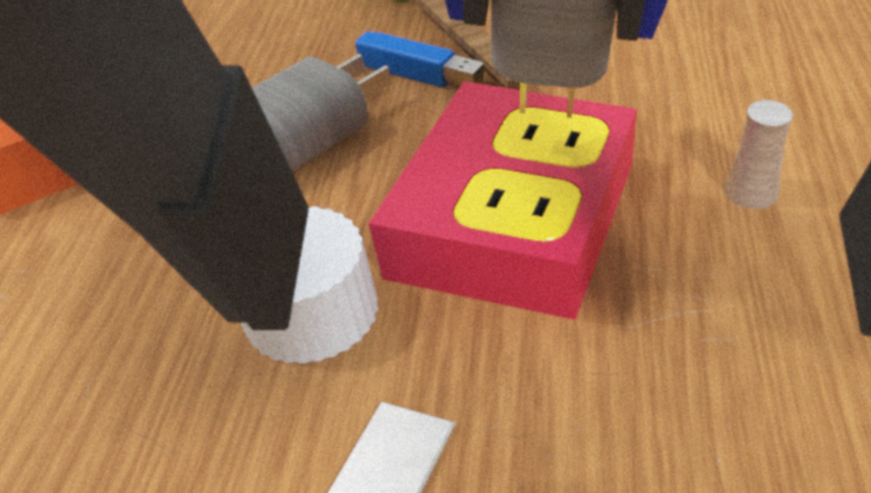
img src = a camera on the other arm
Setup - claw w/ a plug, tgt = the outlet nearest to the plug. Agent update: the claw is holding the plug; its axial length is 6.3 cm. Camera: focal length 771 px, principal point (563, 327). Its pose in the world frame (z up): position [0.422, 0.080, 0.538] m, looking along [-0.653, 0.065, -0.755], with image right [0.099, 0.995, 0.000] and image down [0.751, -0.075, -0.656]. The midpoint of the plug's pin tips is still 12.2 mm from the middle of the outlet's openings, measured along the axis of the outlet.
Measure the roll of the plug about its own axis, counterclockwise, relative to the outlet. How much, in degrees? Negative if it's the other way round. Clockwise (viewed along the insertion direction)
13
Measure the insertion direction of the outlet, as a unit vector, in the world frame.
[0.00, 0.00, -1.00]
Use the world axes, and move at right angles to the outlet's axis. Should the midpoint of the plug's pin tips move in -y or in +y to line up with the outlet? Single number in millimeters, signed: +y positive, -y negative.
2
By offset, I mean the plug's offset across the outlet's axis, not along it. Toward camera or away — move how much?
5 mm away from the camera.
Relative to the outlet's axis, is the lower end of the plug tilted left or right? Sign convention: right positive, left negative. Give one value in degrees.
-4
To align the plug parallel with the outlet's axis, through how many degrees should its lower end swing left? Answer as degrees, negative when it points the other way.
-4
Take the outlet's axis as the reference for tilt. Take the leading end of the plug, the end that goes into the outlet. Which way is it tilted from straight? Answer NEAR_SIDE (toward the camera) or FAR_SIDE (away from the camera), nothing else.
FAR_SIDE
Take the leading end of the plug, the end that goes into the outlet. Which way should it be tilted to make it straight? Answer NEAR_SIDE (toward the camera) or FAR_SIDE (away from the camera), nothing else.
NEAR_SIDE
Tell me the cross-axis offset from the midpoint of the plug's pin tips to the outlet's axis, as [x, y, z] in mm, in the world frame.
[-4.7, 1.6, 0.0]
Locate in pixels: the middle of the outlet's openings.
(551, 135)
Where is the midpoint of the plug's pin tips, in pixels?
(546, 108)
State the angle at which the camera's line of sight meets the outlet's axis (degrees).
55 degrees
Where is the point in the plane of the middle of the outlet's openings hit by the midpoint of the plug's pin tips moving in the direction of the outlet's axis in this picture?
(547, 145)
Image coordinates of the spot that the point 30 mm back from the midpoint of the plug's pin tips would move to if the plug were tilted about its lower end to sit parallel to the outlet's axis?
(544, 1)
